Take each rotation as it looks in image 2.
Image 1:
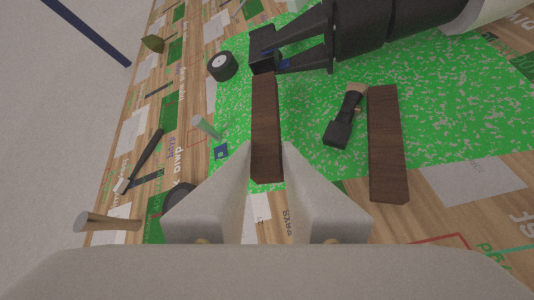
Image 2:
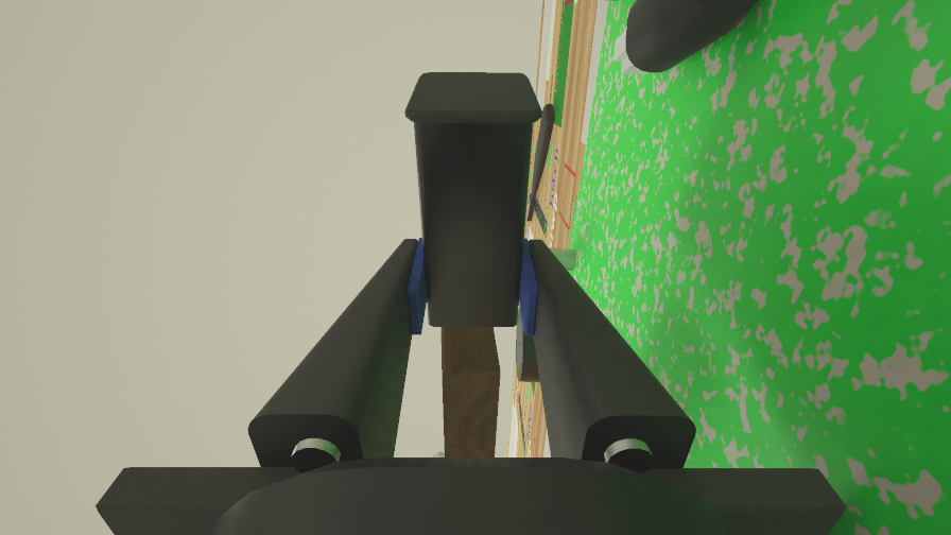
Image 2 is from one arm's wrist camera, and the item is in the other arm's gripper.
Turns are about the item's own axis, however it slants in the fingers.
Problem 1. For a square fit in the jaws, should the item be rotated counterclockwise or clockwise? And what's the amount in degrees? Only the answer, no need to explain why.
15° counterclockwise
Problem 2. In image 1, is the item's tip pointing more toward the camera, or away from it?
away
